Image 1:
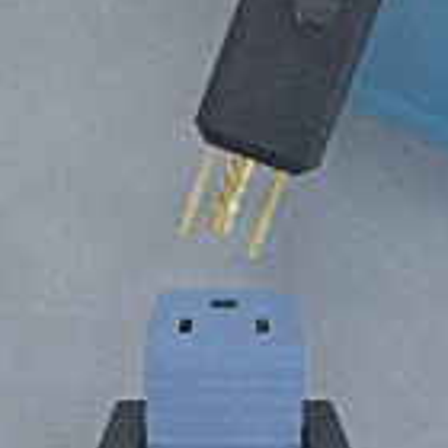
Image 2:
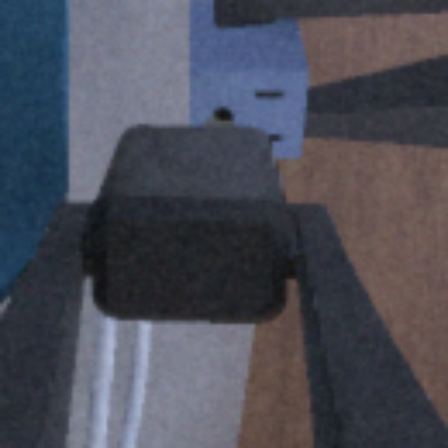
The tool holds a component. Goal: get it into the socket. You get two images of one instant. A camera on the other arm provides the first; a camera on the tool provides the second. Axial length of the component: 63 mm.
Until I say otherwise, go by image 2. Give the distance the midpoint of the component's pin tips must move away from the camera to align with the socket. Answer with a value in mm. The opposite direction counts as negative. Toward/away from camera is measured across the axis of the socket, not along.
-0.8

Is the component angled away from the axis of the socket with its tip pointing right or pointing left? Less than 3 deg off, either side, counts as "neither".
neither

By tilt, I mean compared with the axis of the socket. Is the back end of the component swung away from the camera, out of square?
No

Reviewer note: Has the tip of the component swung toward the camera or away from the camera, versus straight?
The tip has swung 20.3° away from the camera.

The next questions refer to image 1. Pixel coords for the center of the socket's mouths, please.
[224, 314]

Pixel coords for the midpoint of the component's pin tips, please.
[215, 238]

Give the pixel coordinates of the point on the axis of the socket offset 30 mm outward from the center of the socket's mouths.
[224, 142]

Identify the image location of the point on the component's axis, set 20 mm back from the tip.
[254, 136]

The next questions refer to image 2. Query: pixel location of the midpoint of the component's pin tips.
[196, 148]

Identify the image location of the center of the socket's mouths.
[247, 116]

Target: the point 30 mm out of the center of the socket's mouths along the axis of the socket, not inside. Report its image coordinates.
[254, 199]

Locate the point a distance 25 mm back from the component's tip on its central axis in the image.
[194, 186]

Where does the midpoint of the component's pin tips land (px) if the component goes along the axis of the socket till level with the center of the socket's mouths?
[196, 121]

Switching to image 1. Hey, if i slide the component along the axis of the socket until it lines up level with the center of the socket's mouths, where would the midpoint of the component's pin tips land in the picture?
[216, 293]
